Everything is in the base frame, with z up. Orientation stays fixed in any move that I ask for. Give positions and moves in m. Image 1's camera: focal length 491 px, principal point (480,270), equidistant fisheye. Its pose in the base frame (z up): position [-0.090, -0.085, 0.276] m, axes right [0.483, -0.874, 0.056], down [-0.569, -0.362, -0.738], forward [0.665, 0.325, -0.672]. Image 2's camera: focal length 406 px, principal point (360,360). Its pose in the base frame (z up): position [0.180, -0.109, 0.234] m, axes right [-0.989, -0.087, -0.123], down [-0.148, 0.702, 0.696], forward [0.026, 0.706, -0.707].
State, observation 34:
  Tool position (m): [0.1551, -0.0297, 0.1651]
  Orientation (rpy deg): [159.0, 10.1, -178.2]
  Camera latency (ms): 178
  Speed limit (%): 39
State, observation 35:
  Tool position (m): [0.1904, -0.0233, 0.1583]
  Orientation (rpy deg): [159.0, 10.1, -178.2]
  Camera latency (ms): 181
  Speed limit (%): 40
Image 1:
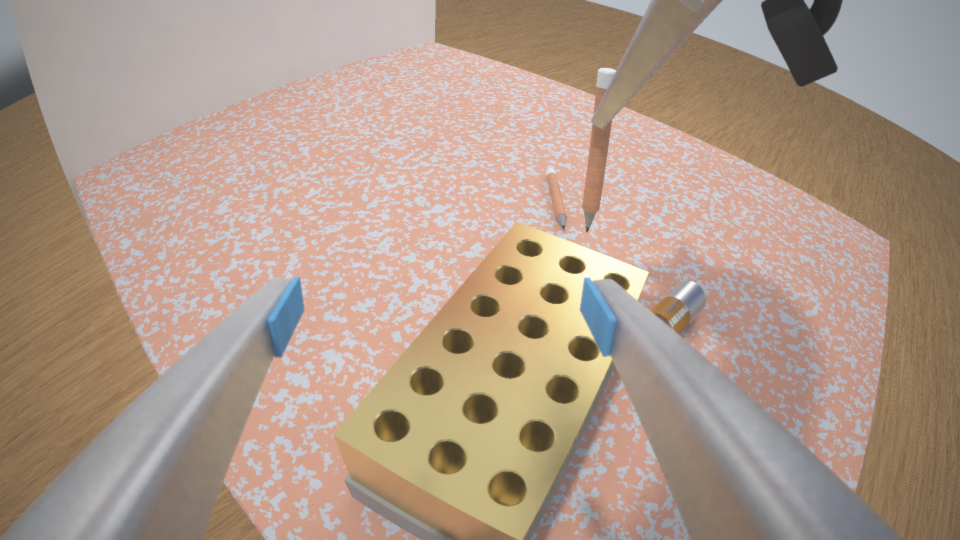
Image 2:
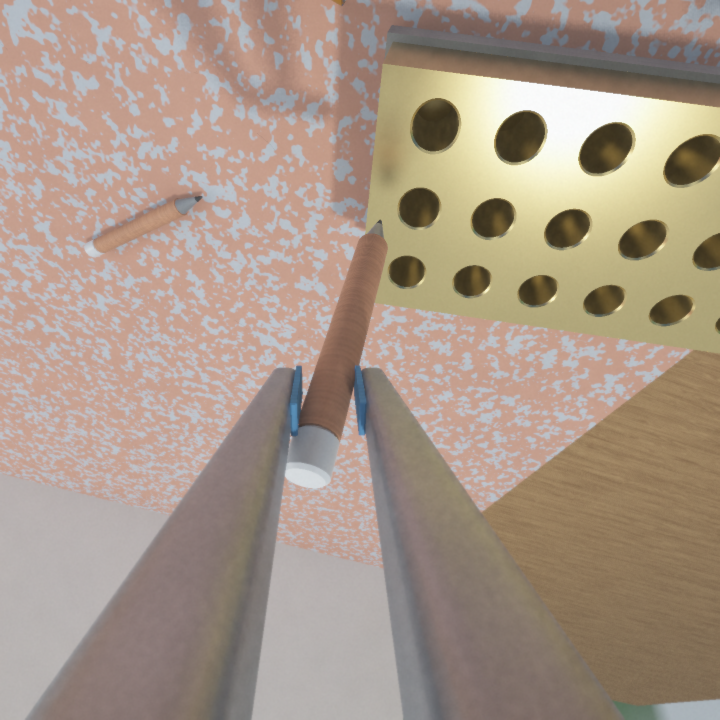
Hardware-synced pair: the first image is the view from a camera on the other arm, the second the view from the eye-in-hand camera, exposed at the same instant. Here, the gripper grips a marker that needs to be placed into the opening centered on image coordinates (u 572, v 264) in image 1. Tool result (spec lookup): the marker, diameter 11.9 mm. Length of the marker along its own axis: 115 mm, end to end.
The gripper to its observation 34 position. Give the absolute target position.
[0.1551, -0.0297, 0.1651]
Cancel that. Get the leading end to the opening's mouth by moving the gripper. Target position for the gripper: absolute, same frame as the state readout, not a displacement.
[0.1743, -0.0219, 0.1394]
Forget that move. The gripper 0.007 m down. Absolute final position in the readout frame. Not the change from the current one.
[0.1904, -0.0233, 0.1513]
